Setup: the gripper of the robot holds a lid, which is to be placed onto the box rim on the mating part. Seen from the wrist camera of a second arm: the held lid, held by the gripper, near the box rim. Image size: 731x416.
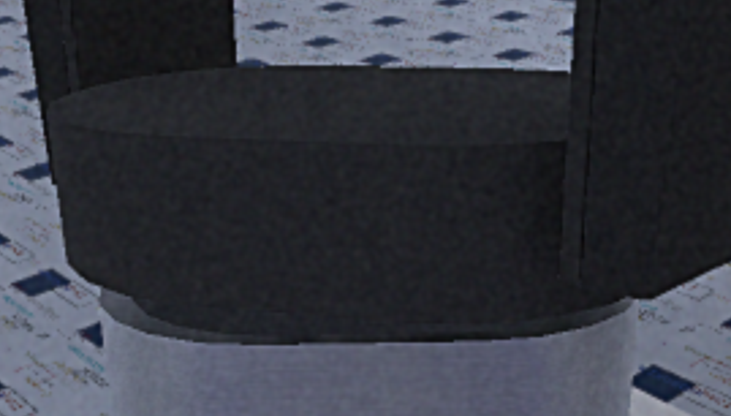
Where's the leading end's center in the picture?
(363, 245)
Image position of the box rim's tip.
(368, 276)
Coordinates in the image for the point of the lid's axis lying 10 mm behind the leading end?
(361, 134)
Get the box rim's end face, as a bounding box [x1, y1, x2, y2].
[99, 226, 639, 344]
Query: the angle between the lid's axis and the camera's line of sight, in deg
74
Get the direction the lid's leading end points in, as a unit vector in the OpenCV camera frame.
[0.02, 0.89, 0.45]
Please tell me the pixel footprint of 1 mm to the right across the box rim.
10.6
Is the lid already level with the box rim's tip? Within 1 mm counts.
No
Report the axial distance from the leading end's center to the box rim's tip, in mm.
3
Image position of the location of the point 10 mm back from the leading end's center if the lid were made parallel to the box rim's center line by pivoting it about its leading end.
(361, 134)
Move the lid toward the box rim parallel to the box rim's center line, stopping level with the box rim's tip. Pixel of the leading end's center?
(364, 277)
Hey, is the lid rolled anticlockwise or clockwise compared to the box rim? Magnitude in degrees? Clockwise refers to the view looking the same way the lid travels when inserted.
17° clockwise
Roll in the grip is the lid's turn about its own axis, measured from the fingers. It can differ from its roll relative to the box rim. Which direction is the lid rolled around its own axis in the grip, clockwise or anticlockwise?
Anticlockwise
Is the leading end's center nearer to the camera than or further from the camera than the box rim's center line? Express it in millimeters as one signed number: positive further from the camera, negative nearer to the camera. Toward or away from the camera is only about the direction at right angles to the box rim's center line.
0
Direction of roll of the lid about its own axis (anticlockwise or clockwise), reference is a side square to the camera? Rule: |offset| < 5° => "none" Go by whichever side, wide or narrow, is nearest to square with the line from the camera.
Clockwise
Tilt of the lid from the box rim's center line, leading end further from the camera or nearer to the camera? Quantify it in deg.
0°
